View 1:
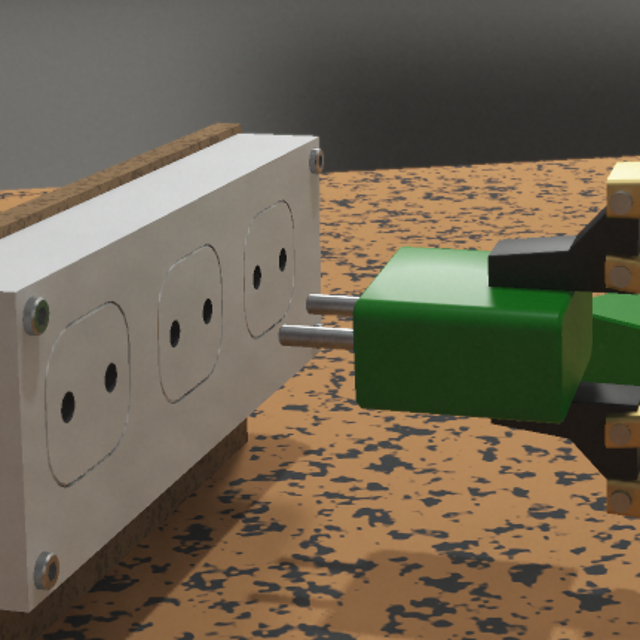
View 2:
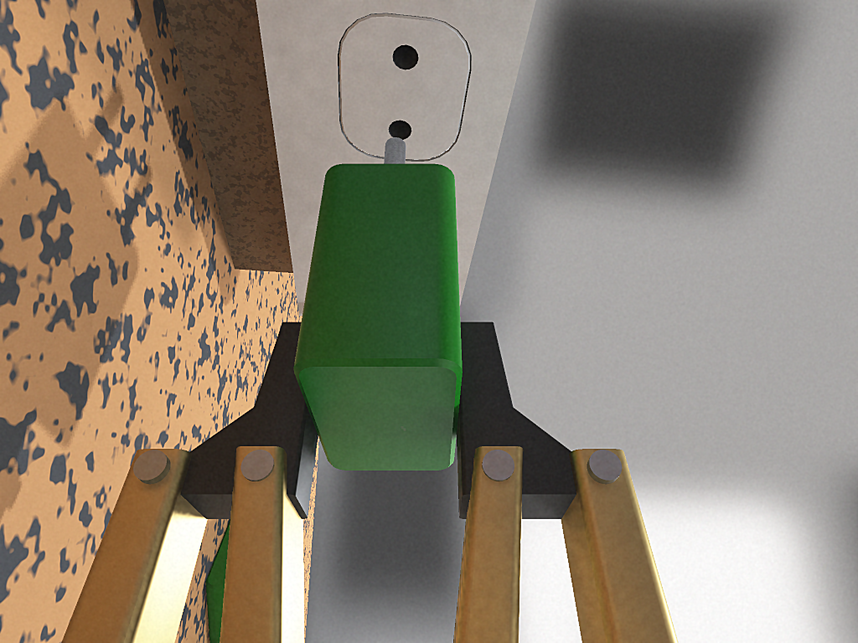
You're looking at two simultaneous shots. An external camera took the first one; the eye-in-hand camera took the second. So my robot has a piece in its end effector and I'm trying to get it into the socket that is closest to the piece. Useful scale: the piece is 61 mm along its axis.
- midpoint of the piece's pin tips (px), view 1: (294, 319)
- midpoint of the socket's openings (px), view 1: (191, 322)
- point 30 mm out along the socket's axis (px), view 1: (326, 331)
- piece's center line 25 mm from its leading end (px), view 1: (408, 326)
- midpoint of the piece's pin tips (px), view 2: (397, 179)
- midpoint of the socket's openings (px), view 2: (402, 96)
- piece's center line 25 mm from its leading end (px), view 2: (393, 262)
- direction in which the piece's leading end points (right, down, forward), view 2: [0.00, -0.81, 0.58]
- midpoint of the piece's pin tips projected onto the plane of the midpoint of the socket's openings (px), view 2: (400, 124)
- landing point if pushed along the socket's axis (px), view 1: (204, 313)
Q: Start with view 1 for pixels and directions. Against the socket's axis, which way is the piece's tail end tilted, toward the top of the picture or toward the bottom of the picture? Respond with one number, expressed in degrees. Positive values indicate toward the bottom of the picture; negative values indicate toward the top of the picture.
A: 0
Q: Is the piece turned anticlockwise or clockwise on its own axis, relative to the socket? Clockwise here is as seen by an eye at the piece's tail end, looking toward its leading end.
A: anticlockwise
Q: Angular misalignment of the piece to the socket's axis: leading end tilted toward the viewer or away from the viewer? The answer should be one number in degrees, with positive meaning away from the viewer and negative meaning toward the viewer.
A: 0
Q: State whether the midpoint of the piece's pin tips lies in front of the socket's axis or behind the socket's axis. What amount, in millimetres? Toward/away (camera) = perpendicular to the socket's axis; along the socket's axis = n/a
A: 7.6 mm behind
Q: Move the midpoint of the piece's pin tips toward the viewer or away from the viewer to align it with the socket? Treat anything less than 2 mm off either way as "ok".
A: toward
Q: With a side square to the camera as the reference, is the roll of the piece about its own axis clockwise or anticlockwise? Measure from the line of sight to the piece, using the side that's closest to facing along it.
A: anticlockwise
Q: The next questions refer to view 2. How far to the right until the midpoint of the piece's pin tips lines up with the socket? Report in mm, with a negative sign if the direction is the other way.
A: 0.2
